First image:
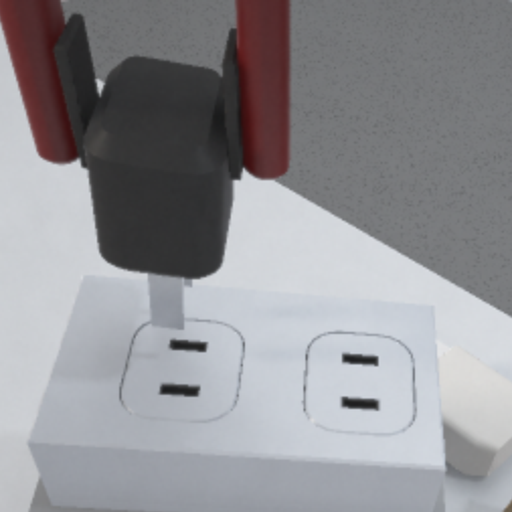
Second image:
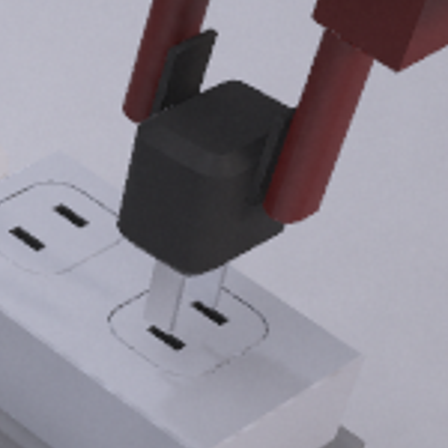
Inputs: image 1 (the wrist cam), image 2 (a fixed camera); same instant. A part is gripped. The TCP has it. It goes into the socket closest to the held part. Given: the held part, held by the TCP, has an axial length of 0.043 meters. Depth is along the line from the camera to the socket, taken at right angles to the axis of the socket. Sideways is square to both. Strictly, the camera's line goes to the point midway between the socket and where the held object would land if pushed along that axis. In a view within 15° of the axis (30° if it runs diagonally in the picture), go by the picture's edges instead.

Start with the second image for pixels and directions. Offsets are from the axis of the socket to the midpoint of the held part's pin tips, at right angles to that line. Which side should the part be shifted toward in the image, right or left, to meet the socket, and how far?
Right, 2.1 mm
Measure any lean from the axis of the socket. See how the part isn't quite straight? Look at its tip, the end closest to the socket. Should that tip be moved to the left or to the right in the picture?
Left
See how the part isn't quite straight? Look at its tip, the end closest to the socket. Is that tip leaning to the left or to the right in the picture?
Right
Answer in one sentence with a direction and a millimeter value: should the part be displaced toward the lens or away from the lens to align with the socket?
It should be displaced 8.8 mm away from the lens.
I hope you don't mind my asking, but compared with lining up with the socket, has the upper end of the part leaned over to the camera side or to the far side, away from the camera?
Far side
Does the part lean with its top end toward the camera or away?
away
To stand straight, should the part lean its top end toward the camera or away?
toward
